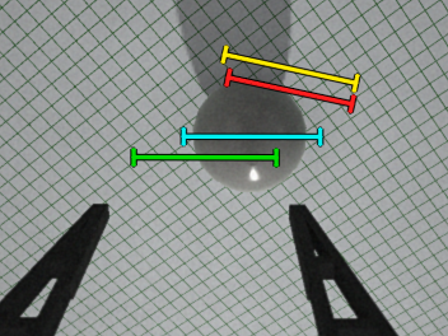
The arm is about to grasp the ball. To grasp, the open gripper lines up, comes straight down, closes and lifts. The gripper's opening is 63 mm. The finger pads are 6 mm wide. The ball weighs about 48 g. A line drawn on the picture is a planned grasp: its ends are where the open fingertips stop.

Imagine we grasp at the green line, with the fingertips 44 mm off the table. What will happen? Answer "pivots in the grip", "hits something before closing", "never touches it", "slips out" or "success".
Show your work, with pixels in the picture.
Open fingertips: (133, 157) and (276, 157)
Way in: a finger hits the ball at (279, 160).
Answer: hits something before closing
